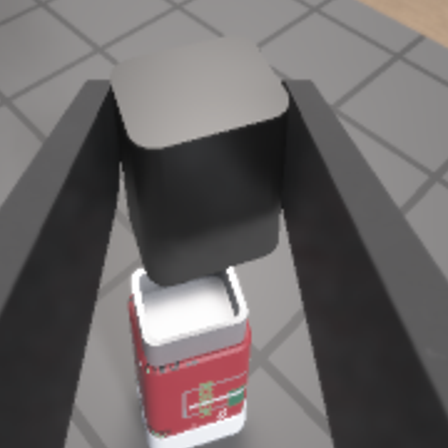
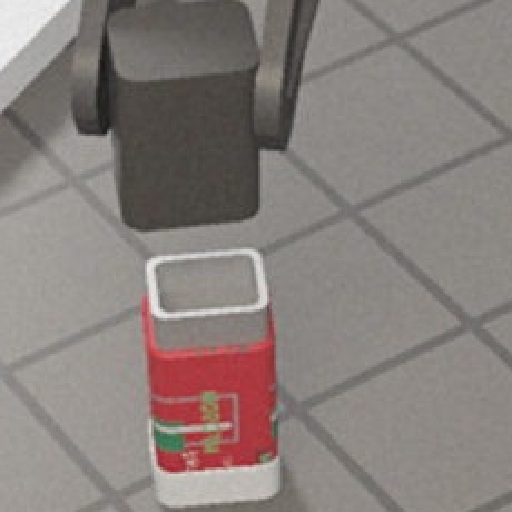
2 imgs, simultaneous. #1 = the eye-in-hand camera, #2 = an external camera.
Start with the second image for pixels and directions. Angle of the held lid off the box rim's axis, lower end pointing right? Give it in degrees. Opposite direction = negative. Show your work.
Lower end at (186, 190)
30 mm back along its center line: (183, 56)
If it were straight, that would be at (179, 54)
The difference has a component of 3.9 px right
At about 5.99 px/mm, that's 3.9 / 5.99 = 0.7 mm
Its tail end leans asin(0.7 / 30) = 1° that way, so its lower end points left
Answer: -1

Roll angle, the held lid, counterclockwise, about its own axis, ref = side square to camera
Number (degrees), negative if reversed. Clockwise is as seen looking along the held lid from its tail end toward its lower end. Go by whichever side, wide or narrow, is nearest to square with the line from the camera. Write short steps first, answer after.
Across its lower end, its midline runs from (117, 198) to (255, 183)
Square to the camera, that would run from (116, 192) to (256, 188)
So it's rolled about 7° counterclockwise
Answer: 7

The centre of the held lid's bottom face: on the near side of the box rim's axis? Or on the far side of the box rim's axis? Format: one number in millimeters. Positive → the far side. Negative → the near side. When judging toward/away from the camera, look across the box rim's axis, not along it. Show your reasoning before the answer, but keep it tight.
The second image: lower end at (186, 190), box rim at (206, 283)
The first image: lower end at (202, 224), box rim at (188, 295)
Let g be the gap along the axis, d the offset away from the second image's camera, and s the offset to the right in the second image
s ≈ -2.8 mm
In the second image it looks 16.3 mm out along the axis: 0.74 g + 0.67 d = 16.3
In the first image it looks 11.5 mm out along the axis: 0.5 g - 0.85 d - 0.16 s = 11.5
Solving: g = 22.1 mm, d = 0.0 mm
Answer: 0.0

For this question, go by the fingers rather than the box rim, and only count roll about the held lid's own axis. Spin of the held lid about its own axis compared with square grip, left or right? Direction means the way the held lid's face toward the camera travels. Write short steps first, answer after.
Across its lower end, its midline runs from (117, 198) to (255, 183)
Square in the fingers, that would run from (118, 183) to (255, 198)
So it's rolled about 19° right
Answer: right

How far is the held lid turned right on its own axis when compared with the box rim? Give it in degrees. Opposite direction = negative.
3
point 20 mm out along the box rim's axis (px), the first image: (187, 235)
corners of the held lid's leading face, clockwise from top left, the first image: (123, 200), (244, 166), (286, 250), (151, 294)
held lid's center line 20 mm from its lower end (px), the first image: (199, 148)
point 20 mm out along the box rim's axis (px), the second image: (202, 198)
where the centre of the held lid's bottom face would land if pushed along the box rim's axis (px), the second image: (191, 284)
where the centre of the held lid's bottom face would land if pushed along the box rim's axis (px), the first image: (201, 291)

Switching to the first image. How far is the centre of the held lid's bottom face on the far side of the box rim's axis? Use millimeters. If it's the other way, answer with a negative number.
0.7

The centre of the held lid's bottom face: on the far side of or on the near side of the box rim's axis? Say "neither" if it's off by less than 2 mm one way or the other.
neither
